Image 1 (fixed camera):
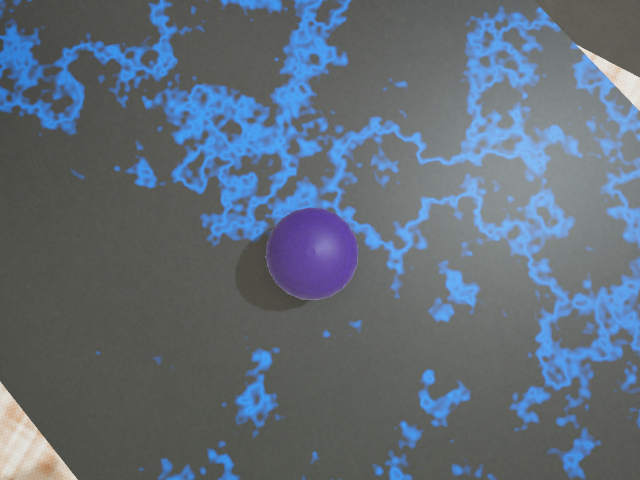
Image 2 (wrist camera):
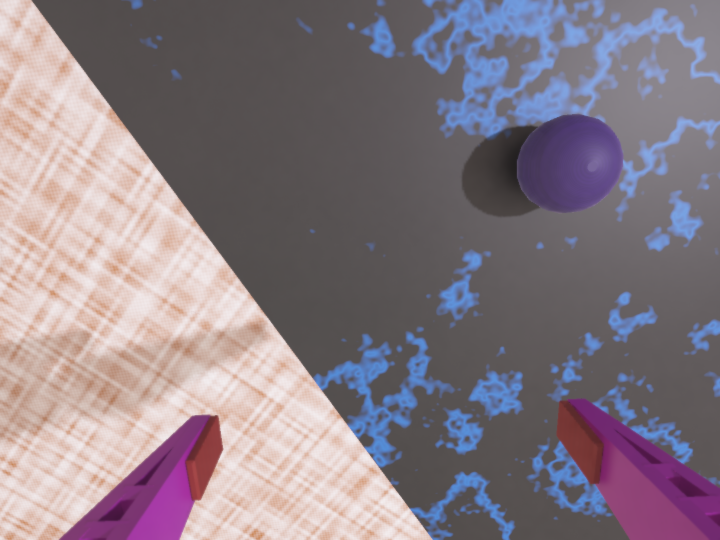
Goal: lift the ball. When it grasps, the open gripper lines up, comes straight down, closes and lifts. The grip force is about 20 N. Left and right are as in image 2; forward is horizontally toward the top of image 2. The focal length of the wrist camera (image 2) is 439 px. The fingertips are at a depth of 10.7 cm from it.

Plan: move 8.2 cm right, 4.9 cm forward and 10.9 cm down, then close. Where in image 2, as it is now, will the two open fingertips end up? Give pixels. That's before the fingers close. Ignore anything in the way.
[463, 190] and [642, 182]

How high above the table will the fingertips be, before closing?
2.2 cm

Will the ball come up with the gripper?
Yes

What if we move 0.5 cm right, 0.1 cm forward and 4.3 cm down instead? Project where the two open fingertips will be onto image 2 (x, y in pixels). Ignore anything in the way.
[274, 348] and [515, 338]

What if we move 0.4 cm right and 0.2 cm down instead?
[239, 426] and [568, 412]

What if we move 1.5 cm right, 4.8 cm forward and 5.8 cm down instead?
[302, 206] and [541, 195]

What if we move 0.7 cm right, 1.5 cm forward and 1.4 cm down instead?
[260, 349] and [567, 335]

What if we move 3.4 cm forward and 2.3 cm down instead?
[236, 272] and [534, 259]

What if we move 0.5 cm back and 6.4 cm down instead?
[271, 341] and [483, 331]
